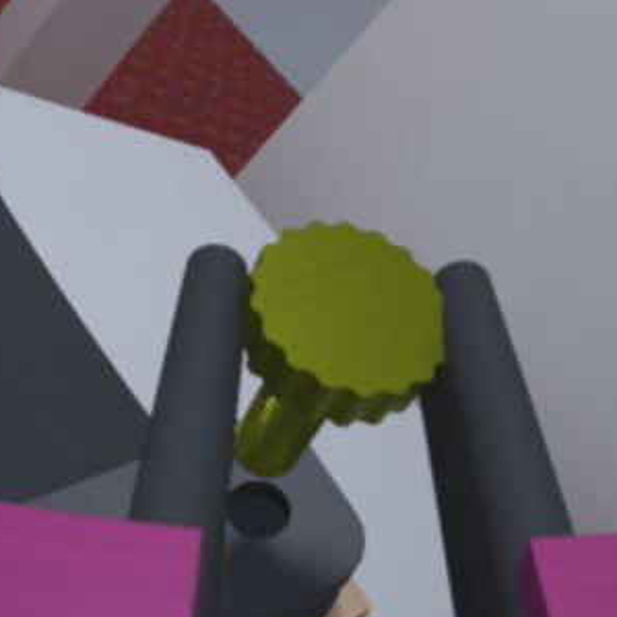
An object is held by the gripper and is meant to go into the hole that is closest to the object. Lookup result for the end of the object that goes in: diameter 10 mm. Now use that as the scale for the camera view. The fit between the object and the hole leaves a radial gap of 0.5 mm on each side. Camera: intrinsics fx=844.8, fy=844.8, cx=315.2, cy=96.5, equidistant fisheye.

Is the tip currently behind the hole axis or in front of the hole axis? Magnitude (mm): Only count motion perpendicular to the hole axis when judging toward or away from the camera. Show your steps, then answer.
Tip at (263, 449), hole at (258, 509)
Gap along the axis ≈ 24.1 mm
Pushed straight in, it lands at (248, 511)
Its miss has a component of 4.7 px toward the viewer
Scale that way ≈ 5.3 px/mm
Offset = 4.7 / 5.3 = 0.9 mm
Final answer: in front, 0.9 mm
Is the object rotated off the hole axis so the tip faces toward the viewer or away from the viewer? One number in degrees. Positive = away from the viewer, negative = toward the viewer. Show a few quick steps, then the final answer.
Tip at (263, 449)
30 mm back along its center line: (332, 339)
If it were straight, that would be at (291, 333)
The difference has a component of 6.2 px away from the viewer
At about 6.92 px/mm, that's 6.2 / 6.92 = 0.9 mm
Its back end leans asin(0.9 / 30) = 2° that way, so its tip points toward the viewer
Final answer: -2
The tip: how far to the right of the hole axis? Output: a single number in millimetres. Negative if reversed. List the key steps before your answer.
Tip at (263, 449), hole at (258, 509)
Gap along the axis ≈ 24.1 mm
Pushed straight in, it lands at (248, 511)
Its miss has a component of 8.5 px to the left
Scale that way ≈ 6.01 px/mm
Offset = 8.5 / 6.01 = 1.4 mm
Final answer: -1.4
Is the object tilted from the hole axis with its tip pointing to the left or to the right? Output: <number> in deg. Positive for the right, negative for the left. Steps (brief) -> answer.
Tip at (263, 449)
30 mm back along its center line: (332, 339)
If it were straight, that would be at (291, 333)
The difference has a component of 41.3 px to the right
At about 8.62 px/mm, that's 41.3 / 8.62 = 4.8 mm
Its back end leans asin(4.8 / 30) = 9° that way, so its tip points to the left
Final answer: -9
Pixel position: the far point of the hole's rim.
(265, 481)
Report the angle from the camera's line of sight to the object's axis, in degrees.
30 degrees
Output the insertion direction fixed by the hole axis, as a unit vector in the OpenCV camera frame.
[-0.15, 0.77, 0.62]
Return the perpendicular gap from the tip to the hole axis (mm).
1.7 mm
